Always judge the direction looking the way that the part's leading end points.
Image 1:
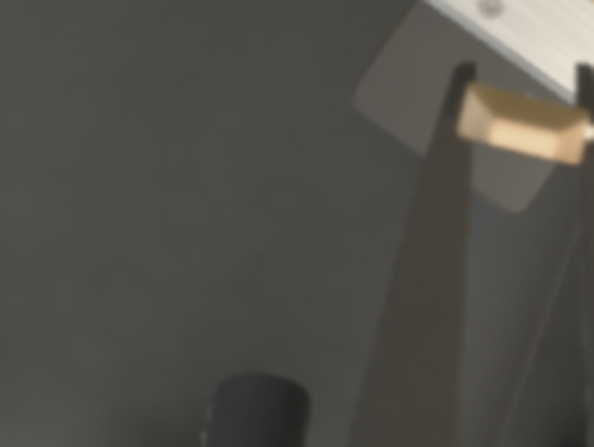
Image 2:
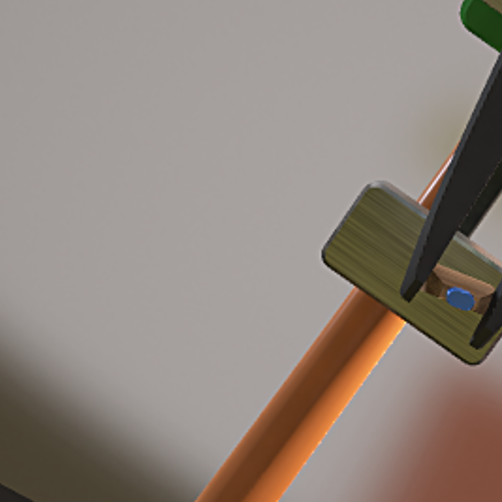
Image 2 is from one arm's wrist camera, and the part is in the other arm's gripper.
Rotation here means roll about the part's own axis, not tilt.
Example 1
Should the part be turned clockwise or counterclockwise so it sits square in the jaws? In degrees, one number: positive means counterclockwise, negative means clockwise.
13.3
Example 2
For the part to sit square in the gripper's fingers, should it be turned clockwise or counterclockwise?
Counterclockwise
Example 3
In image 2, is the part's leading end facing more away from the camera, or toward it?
Toward
